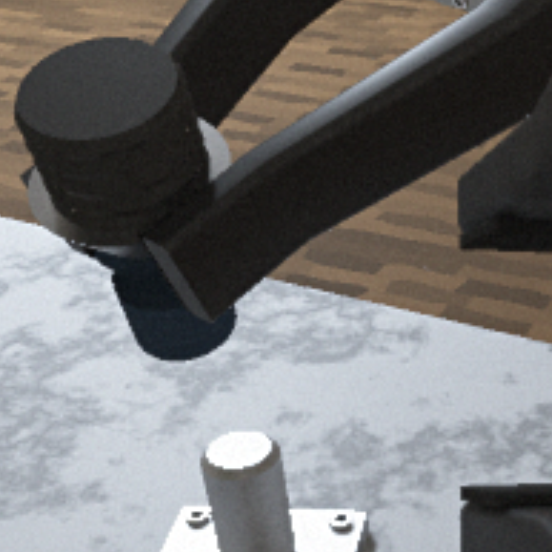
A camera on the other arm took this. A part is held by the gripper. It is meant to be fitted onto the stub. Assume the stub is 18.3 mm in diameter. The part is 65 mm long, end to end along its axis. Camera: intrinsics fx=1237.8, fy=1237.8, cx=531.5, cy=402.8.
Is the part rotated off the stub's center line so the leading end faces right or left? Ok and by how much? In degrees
6° right
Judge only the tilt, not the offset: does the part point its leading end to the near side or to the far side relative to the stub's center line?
far side
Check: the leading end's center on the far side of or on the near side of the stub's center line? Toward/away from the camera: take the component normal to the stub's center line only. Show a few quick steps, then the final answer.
Leading end at (185, 322), stub at (239, 449)
Gap along the axis ≈ 29.9 mm
Pushed straight on, it lands at (208, 433)
Its miss has a component of 21.3 px to the far side
Scale that way ≈ 2.43 px/mm
Offset = 21.3 / 2.43 = 8.8 mm
So: far side
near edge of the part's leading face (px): (194, 360)
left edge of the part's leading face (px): (134, 335)
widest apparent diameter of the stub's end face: 64 px
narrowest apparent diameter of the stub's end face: 35 px
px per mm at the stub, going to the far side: 2.5
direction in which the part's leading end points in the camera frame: [0.02, 0.60, 0.80]
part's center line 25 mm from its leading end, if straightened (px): (164, 219)
